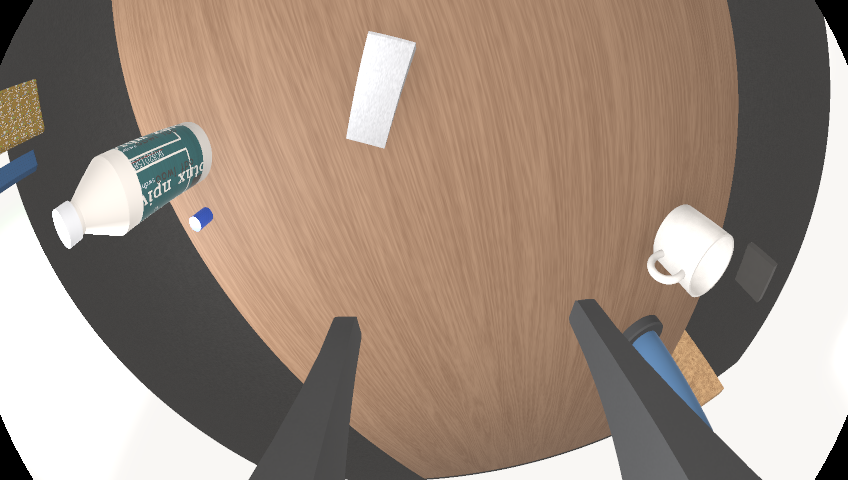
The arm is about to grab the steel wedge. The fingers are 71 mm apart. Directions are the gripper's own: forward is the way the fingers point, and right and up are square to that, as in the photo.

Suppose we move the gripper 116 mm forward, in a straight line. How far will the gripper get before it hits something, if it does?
All the way
